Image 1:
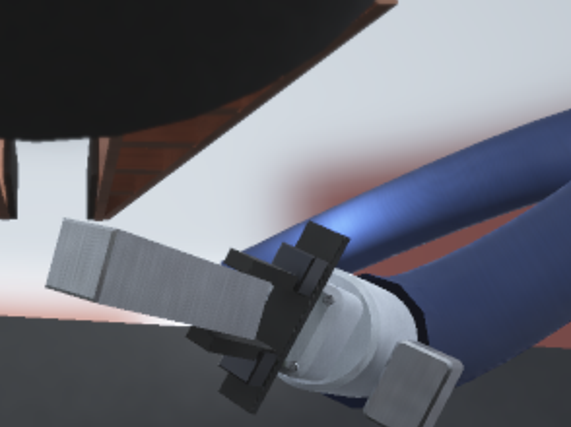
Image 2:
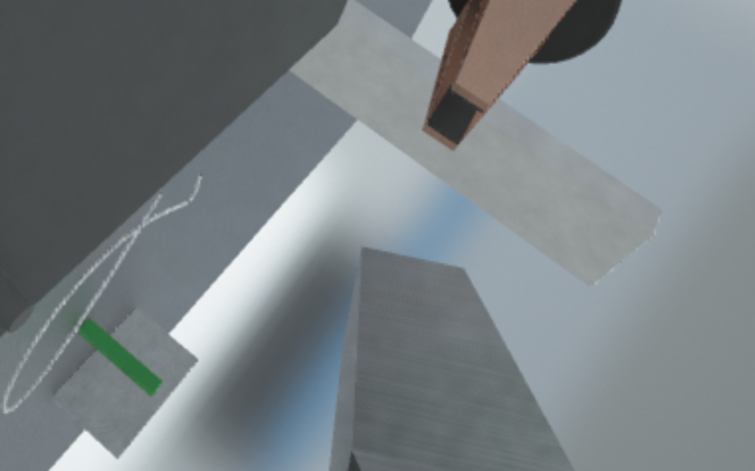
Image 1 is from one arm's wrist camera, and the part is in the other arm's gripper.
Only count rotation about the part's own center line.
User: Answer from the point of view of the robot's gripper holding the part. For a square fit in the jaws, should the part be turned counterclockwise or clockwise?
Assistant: Counterclockwise
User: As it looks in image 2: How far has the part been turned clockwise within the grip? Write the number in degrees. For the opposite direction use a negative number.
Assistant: 13
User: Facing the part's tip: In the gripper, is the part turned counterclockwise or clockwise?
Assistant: Counterclockwise
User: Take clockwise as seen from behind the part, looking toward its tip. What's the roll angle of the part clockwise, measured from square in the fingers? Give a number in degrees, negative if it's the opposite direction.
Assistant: 13
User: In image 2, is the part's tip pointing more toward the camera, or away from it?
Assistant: Away
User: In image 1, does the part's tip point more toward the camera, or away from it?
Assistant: Toward
